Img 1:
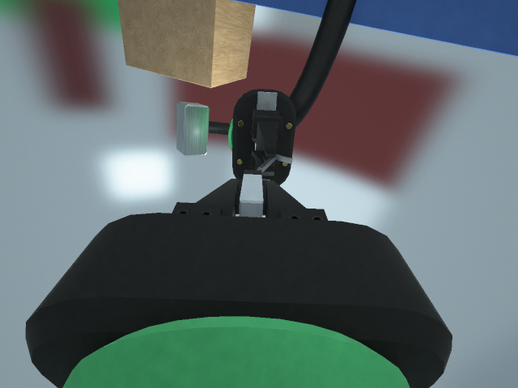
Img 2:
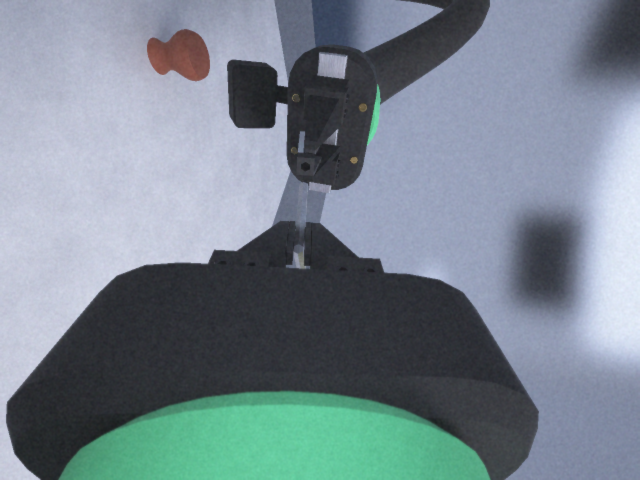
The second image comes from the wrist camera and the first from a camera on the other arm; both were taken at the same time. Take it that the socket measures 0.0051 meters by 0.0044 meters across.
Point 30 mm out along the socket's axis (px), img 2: (304,197)
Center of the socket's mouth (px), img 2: (305,166)

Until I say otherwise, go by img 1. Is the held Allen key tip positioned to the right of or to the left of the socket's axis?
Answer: Right

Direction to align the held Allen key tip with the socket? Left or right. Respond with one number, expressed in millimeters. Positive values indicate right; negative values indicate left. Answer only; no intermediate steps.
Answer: -4.0
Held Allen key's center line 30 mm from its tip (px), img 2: (299,237)
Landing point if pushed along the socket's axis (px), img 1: (260,177)
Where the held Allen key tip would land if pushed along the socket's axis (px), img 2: (304,174)
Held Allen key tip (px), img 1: (259,171)
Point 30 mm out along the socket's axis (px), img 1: (253,162)

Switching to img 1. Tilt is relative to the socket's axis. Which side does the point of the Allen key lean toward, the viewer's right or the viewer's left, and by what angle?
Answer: The viewer's left, 18°

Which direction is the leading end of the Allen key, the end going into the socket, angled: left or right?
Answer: left
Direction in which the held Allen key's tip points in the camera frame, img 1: [-0.30, 0.37, -0.88]
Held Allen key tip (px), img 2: (303,185)
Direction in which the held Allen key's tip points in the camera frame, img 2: [0.02, -0.83, 0.56]
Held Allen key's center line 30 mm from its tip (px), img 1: (272,158)
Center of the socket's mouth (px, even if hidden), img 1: (252,177)

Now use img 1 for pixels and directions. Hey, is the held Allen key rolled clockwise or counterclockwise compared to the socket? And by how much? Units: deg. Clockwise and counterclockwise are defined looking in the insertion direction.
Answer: Unclear from this view: probably between 5 deg clockwise and 23 deg counterclockwise. A closer look or another angle would help.

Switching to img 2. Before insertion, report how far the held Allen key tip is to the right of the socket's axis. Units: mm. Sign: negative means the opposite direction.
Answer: -0.4

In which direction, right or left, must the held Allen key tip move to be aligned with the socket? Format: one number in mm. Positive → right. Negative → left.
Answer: 0.4
